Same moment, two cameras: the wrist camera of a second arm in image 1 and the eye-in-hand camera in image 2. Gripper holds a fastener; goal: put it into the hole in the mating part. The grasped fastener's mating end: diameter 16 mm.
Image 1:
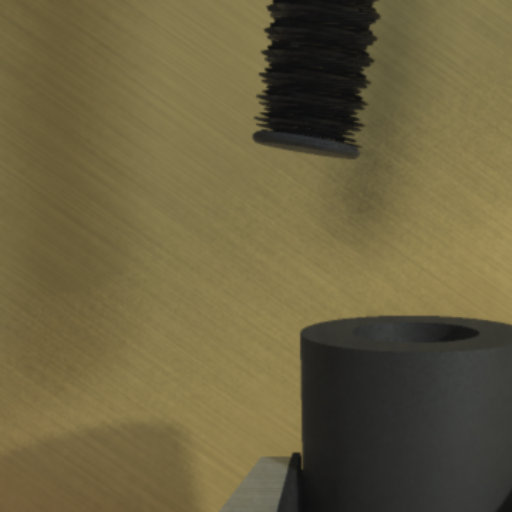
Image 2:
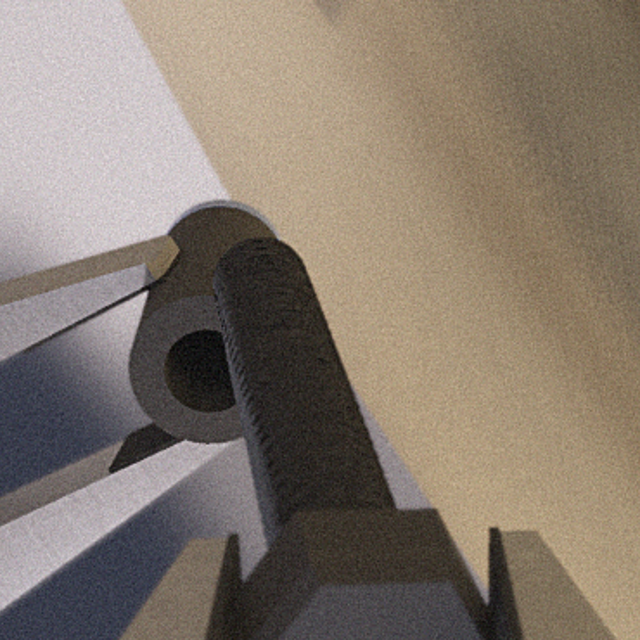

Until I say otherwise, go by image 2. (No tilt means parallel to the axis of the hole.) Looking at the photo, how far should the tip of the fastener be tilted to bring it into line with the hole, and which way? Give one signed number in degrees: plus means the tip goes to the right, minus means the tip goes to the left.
8°
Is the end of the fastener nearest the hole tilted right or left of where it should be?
left
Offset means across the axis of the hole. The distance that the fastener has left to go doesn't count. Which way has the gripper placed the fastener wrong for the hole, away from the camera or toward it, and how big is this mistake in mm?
Toward the camera, 25.6 mm.
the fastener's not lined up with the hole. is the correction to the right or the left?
to the left
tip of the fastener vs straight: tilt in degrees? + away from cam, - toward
-4°
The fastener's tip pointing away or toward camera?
toward
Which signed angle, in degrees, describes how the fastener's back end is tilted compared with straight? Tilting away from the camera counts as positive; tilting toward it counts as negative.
+4°
